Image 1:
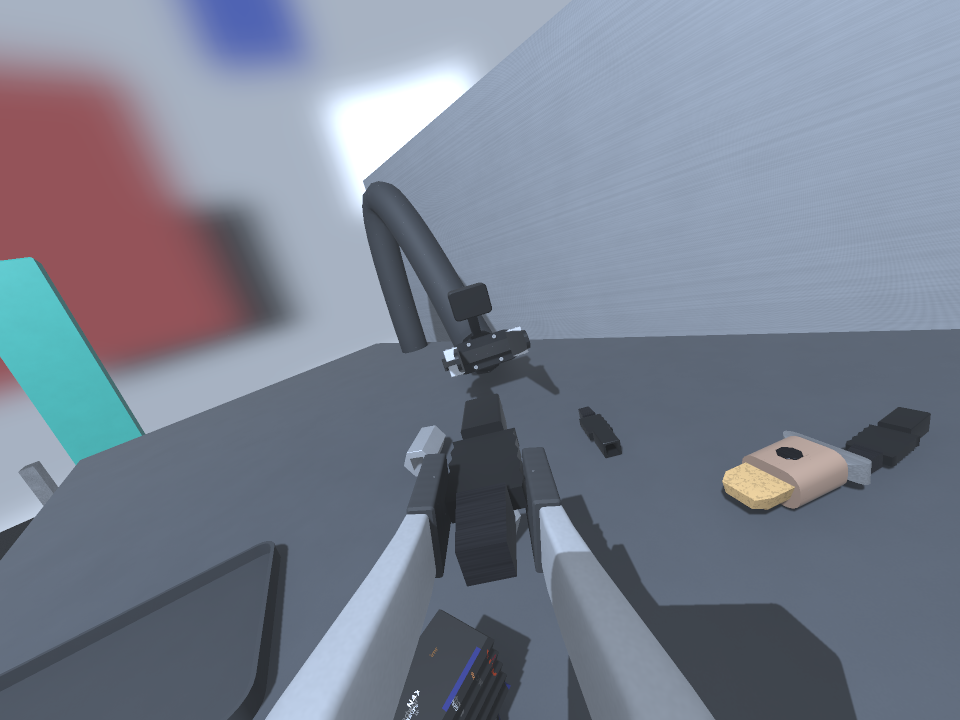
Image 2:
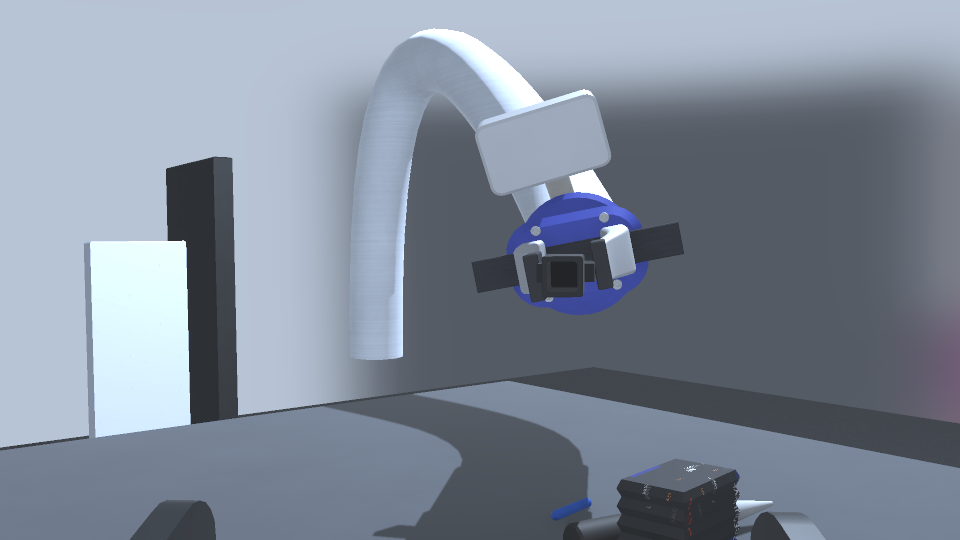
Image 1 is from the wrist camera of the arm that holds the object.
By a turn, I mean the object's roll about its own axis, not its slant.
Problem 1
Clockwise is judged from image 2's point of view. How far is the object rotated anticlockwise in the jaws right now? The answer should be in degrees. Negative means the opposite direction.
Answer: -10

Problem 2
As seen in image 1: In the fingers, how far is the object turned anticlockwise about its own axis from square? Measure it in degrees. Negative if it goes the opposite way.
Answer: 10

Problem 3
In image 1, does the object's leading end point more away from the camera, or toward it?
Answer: Away

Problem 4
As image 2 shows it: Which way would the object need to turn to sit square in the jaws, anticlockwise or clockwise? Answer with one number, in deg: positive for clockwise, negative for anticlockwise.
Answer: -10
